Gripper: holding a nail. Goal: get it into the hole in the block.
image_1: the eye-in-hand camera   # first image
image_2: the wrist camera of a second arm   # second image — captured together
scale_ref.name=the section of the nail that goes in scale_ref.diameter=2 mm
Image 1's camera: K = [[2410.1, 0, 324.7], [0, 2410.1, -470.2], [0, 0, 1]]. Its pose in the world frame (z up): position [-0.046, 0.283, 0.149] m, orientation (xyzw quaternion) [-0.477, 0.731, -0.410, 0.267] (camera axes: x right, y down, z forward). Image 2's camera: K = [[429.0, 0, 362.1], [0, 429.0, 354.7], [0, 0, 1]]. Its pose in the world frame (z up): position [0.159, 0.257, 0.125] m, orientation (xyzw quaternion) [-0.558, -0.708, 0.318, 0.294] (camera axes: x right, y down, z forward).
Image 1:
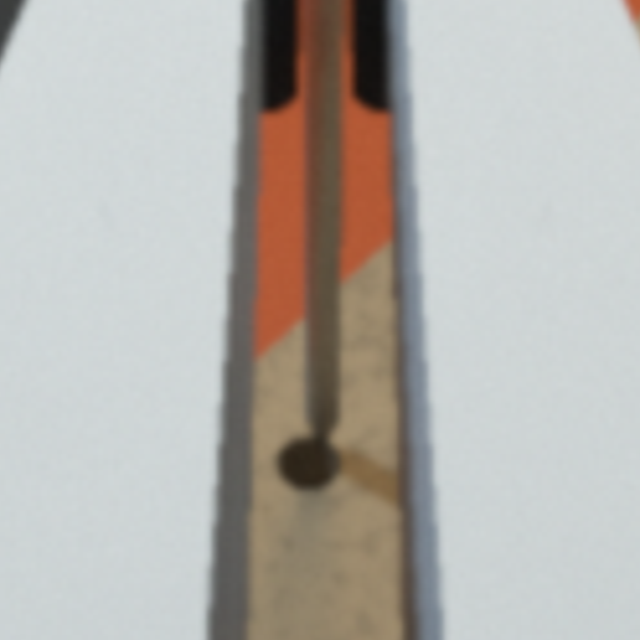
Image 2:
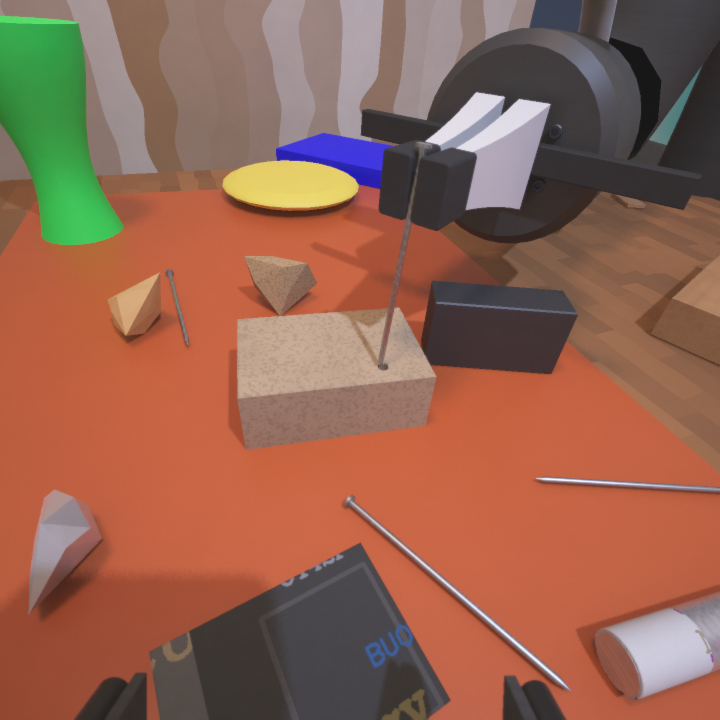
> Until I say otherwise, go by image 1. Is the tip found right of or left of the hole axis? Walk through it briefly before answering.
Tip at (322, 445), hole at (308, 462)
Gap along the axis ≈ 0.2 mm
Pushed straight in, it lands at (322, 447)
Its miss has a component of 13.8 px right
Scale that way ≈ 16.58 px/mm
Offset = 13.8 / 16.58 = 0.8 mm
So: right
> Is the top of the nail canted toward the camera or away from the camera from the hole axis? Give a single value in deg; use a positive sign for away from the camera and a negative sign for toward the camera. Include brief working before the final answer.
If it were straight, the nail would be seen about 38° from end-on
It's seen about 29° from end-on
Its top leans 38 - 29 = 9° toward the camera, so its tip points away from the camera
So: -9
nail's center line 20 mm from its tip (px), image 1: (323, 255)
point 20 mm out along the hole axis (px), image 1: (307, 229)
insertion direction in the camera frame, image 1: [0.00, 0.85, 0.52]
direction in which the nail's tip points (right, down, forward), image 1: [0.00, 0.77, 0.64]
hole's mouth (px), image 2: (383, 366)
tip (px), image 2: (379, 366)
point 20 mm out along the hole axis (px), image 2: (388, 320)
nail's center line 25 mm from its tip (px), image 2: (392, 304)
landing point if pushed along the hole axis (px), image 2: (379, 367)
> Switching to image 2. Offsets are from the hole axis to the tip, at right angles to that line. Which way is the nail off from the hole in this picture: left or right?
left
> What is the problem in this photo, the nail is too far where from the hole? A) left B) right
A
